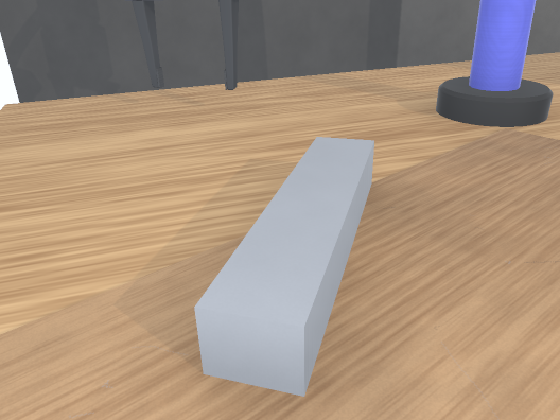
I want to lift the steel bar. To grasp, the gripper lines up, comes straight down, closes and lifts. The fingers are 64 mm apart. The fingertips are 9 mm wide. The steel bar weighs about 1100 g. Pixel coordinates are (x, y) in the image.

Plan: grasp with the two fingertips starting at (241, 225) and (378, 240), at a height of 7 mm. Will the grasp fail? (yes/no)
no
